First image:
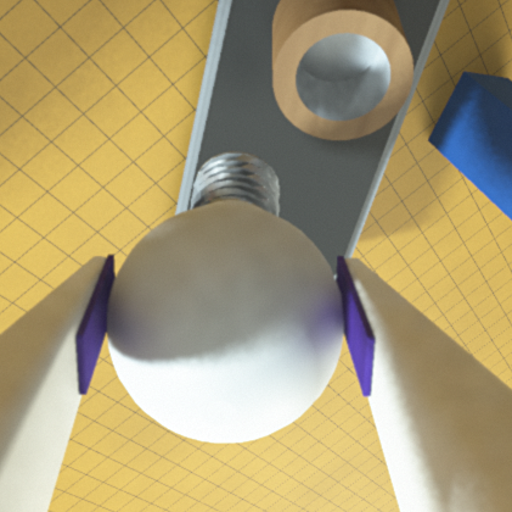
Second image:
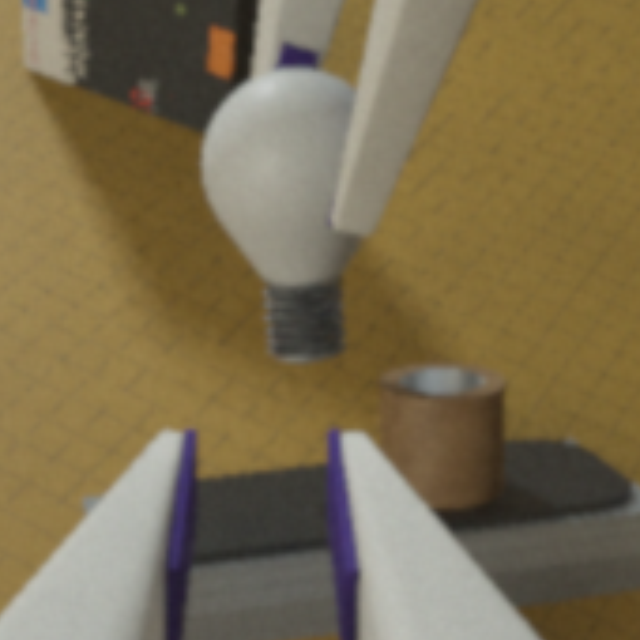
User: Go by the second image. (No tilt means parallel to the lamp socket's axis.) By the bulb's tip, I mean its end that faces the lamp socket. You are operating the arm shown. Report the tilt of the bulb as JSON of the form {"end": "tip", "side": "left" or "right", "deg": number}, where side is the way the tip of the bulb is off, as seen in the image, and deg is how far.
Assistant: {"end": "tip", "side": "right", "deg": 2}
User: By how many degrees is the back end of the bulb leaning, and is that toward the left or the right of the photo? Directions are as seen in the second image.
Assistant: 2°, toward the left.
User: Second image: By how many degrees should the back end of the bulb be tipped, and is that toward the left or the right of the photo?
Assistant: 2°, toward the right.
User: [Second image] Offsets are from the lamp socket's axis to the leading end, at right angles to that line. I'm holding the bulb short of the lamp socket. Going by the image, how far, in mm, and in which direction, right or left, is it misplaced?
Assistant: 28 mm, left
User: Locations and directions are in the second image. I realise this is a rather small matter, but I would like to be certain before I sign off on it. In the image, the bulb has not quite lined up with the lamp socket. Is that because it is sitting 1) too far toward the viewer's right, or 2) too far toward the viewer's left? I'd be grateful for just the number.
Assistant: 2
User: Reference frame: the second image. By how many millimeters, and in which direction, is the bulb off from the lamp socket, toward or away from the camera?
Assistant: 7 mm away from the camera
